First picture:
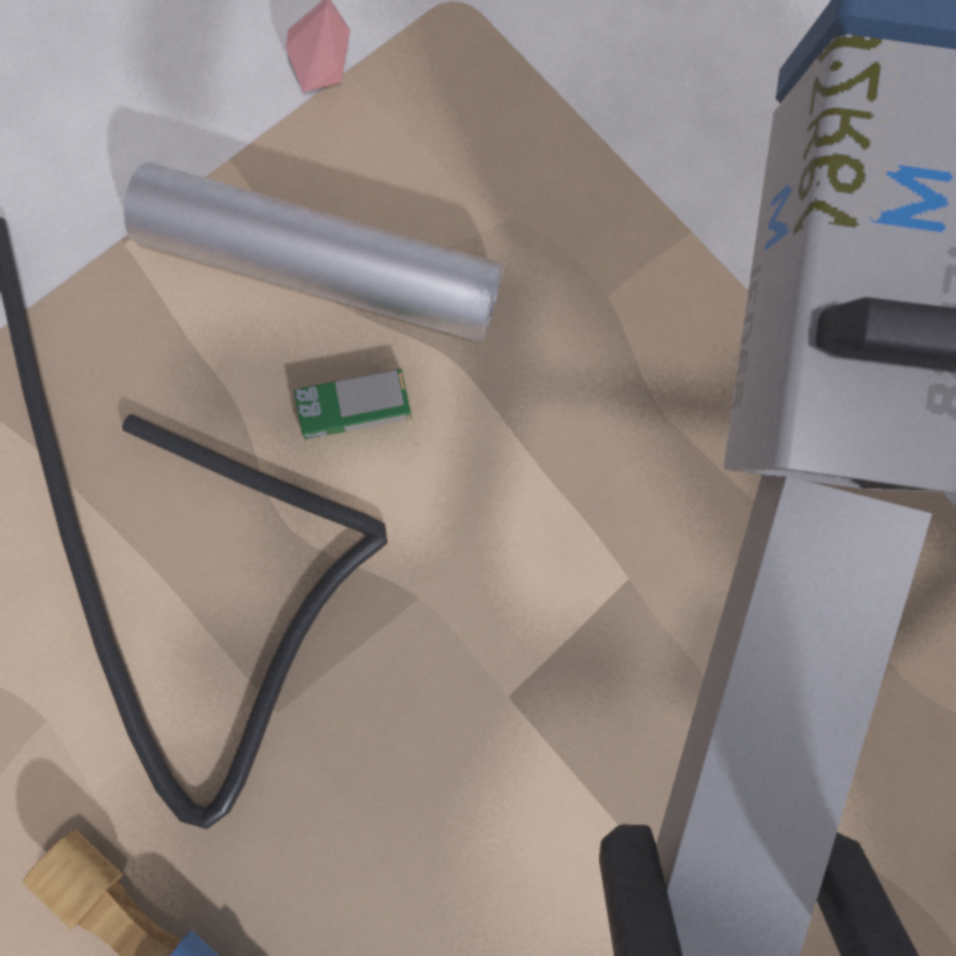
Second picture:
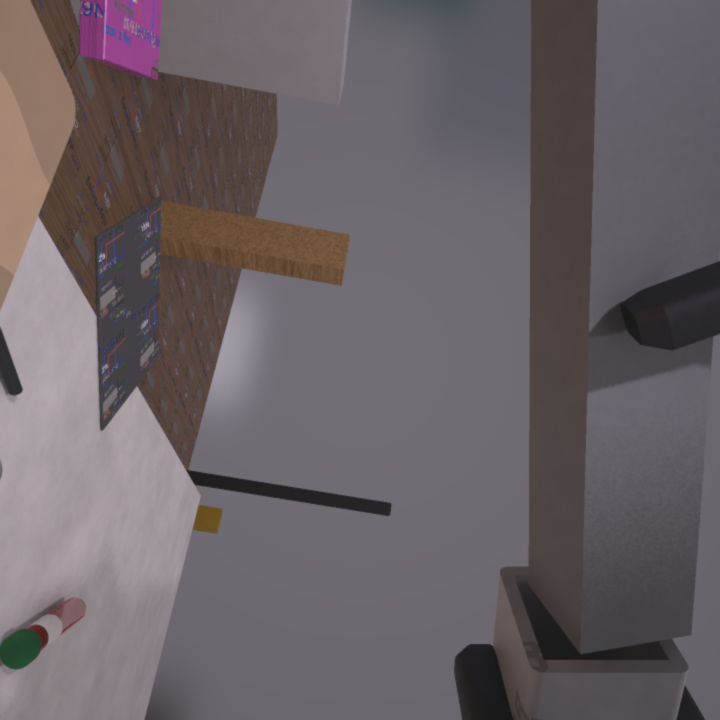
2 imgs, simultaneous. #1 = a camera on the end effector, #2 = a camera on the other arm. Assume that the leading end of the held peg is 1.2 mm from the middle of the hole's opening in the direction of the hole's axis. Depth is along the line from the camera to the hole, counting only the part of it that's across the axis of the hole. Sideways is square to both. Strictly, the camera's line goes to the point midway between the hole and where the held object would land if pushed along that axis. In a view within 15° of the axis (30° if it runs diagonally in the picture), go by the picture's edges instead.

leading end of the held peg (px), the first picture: (838, 492)
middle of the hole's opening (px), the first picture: (828, 479)
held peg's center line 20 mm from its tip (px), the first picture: (783, 681)
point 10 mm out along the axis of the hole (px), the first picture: (814, 575)
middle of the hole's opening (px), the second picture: (584, 613)
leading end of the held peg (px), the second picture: (603, 608)
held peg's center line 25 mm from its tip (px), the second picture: (611, 408)
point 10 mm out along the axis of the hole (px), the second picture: (595, 544)
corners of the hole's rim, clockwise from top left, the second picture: (513, 575), (619, 575), (669, 660), (543, 660)
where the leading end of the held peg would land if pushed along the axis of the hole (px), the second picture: (602, 616)
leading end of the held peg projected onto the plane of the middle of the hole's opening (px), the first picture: (840, 480)
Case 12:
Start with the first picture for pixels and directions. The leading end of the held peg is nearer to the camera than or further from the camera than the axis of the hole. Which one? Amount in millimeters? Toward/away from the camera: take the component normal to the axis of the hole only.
nearer, 1.7 mm
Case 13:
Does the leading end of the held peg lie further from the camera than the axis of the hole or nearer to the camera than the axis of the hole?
nearer
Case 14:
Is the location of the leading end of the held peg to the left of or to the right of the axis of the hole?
right
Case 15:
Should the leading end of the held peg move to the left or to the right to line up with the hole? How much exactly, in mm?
left, 1.2 mm
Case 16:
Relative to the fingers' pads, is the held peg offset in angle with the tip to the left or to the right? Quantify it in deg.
right, 13°
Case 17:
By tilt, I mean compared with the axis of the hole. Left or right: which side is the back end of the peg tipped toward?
Left
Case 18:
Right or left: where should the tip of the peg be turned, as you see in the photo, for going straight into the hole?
left
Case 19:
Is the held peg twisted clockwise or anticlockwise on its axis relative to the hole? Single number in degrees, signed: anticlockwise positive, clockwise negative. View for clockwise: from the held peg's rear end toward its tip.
9
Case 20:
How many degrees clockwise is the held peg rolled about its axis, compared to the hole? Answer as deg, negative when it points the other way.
-9
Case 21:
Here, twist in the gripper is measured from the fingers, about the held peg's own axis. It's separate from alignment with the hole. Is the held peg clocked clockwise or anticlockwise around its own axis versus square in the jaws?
anticlockwise
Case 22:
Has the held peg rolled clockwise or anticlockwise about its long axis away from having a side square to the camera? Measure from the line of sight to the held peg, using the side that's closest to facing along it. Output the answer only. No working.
clockwise
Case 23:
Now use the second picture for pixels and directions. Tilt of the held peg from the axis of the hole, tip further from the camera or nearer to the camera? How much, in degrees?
nearer, 5°
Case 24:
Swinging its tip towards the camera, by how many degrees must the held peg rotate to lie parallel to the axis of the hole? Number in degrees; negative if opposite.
-5
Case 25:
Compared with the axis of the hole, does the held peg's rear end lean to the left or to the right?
left
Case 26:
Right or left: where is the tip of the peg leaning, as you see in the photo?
right
